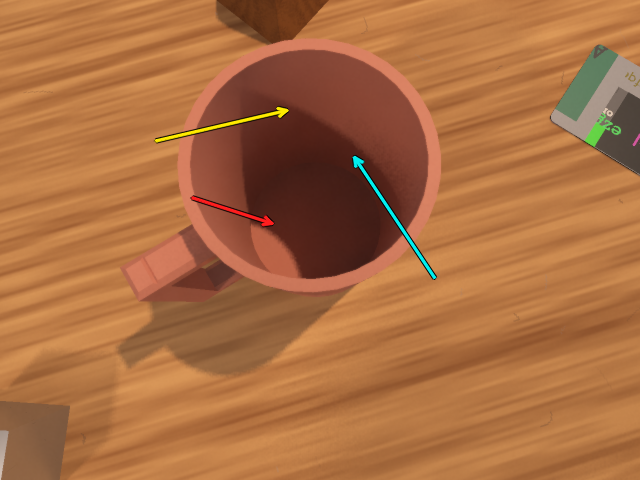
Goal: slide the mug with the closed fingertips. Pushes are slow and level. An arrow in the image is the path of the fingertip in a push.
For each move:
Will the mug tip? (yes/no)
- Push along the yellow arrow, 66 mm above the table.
no
